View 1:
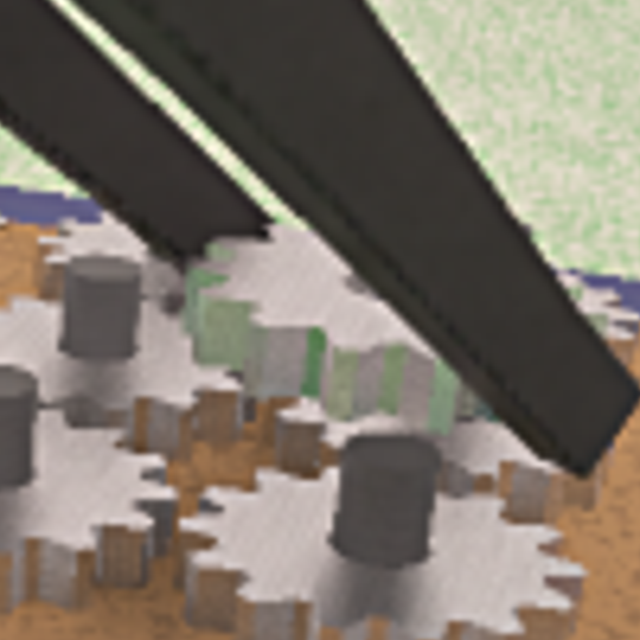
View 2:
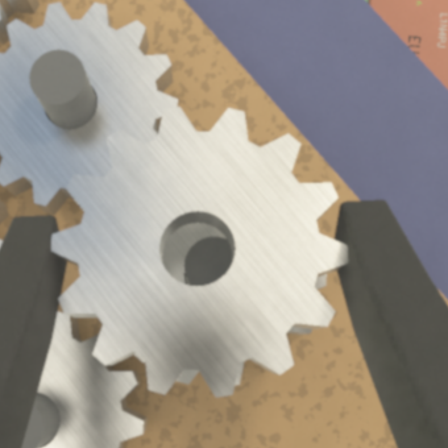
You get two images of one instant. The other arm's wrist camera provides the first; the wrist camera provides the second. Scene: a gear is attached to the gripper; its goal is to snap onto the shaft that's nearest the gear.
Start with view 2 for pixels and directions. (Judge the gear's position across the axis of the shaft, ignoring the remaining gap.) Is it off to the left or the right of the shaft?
left
